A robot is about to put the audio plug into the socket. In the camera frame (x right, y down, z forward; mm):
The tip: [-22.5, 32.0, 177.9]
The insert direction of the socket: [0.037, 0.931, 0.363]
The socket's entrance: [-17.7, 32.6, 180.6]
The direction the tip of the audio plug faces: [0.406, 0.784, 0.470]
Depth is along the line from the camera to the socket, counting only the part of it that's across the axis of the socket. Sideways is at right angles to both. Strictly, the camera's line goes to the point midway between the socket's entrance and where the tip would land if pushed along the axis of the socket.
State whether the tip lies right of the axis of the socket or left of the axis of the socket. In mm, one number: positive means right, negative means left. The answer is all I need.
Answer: -5.1
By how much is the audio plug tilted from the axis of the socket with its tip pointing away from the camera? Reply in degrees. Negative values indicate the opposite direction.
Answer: +6
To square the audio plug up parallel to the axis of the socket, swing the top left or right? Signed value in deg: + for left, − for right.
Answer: -23
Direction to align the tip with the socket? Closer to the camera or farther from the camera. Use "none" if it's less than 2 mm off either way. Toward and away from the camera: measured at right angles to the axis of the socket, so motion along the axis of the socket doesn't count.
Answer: none
